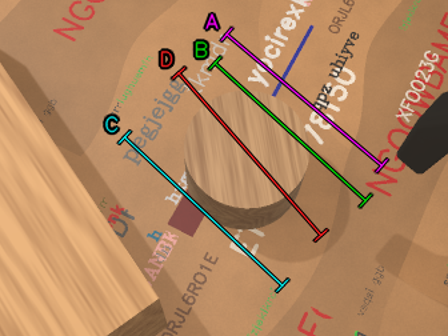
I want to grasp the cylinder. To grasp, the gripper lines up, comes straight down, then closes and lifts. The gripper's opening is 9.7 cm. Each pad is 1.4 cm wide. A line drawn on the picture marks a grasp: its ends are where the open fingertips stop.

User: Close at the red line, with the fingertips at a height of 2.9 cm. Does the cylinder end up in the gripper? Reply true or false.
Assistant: true
